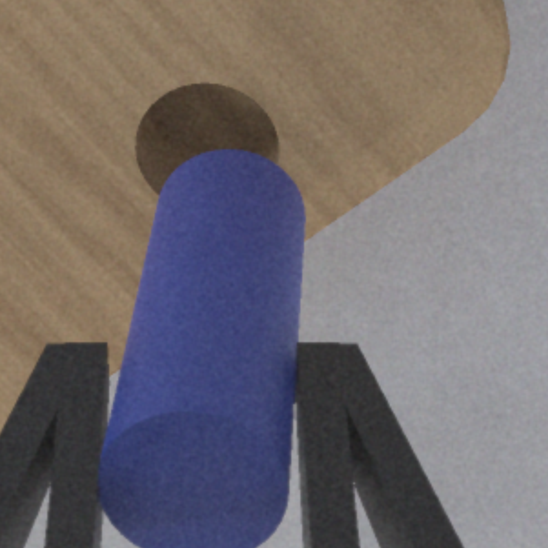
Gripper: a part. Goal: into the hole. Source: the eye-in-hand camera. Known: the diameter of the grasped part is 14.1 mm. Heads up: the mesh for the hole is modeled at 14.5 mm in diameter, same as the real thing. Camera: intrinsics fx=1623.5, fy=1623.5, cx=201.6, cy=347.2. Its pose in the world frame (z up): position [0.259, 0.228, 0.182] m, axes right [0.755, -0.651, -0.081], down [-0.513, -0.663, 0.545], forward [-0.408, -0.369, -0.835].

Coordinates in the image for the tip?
(230, 216)
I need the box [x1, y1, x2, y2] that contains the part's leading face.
[157, 149, 305, 280]
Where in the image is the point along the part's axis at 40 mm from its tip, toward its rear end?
(194, 475)
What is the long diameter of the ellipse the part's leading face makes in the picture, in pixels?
149 px
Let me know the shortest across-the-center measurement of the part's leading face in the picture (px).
130 px
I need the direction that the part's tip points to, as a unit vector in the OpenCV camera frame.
[0.08, -0.54, 0.83]
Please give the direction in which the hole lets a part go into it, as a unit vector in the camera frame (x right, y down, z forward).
[0.08, -0.54, 0.83]
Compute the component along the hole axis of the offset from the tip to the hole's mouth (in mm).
10.6 mm
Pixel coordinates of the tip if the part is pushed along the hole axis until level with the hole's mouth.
(237, 165)
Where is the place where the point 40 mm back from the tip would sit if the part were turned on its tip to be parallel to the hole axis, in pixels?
(194, 475)
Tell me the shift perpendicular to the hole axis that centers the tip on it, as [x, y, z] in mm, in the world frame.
[-1.3, 3.2, 0.0]
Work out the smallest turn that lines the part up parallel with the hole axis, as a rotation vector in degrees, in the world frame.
[0, 0, 0]
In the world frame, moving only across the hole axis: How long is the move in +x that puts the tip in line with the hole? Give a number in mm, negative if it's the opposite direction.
-1.3
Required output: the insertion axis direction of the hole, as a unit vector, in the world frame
[0.00, 0.00, -1.00]
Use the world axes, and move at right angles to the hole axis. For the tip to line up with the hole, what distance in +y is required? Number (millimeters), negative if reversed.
3.2
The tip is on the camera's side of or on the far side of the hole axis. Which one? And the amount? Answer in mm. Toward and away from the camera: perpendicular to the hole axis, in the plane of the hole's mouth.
Far side, 1.2 mm
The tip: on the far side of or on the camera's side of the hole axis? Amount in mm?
Far side, 1.2 mm
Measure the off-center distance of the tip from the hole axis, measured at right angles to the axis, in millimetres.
3.5 mm
